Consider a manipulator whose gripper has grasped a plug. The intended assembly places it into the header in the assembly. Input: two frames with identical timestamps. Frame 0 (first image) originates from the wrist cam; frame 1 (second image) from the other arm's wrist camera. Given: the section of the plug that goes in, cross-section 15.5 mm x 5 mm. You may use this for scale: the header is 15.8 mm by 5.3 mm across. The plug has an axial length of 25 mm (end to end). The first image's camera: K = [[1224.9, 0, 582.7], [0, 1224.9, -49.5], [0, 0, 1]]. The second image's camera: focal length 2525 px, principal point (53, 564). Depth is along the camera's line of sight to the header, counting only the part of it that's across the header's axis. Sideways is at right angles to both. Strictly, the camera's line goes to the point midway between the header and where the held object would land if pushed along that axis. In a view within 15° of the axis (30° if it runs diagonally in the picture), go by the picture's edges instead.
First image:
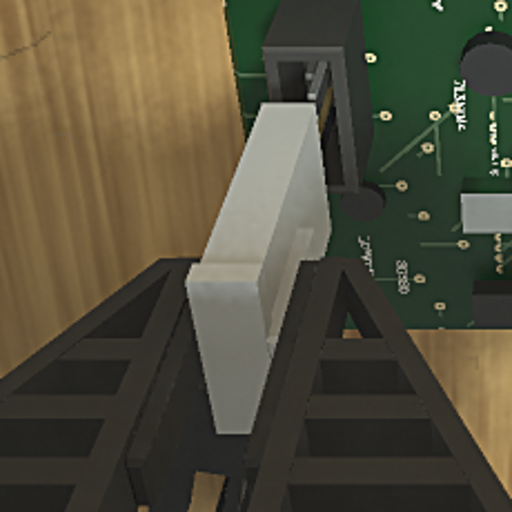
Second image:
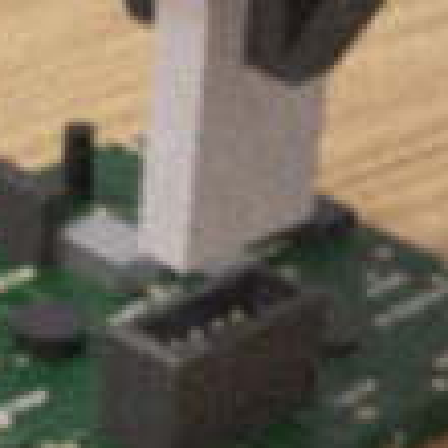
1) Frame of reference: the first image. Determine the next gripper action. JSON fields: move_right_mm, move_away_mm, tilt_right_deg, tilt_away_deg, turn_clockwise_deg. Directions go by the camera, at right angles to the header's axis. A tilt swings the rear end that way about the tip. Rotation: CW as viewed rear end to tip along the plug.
{"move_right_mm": 0.0, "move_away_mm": 0.0, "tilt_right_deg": 0, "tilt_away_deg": 0, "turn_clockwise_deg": 0}

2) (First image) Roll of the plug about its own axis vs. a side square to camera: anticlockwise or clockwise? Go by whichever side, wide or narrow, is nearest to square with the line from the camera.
Anticlockwise
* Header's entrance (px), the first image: (311, 125)
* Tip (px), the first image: (298, 166)
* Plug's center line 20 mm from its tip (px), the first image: (249, 318)
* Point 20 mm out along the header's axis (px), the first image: (267, 262)
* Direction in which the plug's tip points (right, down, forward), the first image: [0.00, -0.48, 0.88]
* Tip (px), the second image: (226, 235)
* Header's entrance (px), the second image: (219, 308)
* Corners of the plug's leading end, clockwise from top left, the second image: (137, 252), (265, 197), (311, 219), (184, 275)
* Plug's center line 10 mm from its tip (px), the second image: (237, 121)
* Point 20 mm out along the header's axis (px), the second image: (241, 82)
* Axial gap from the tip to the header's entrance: 6.7 mm
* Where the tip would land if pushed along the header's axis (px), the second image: (219, 308)
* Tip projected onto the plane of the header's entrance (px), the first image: (311, 125)
